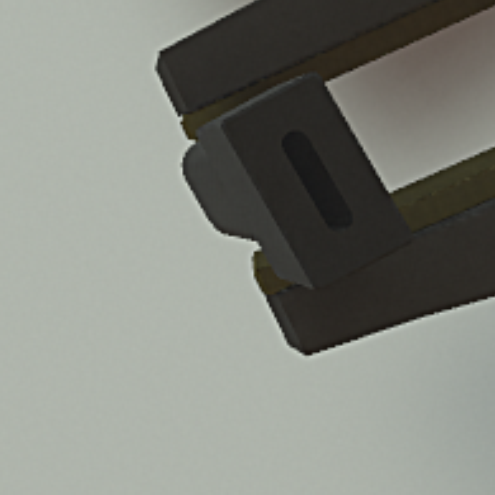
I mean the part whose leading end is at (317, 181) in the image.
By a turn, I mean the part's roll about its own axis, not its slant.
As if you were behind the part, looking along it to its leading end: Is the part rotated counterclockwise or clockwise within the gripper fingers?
clockwise

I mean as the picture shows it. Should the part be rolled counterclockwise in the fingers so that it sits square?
no

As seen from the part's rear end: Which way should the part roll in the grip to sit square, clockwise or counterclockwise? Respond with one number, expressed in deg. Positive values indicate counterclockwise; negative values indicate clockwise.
4

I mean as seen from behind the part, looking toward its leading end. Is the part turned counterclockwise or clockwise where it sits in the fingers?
clockwise

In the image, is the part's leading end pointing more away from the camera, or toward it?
toward
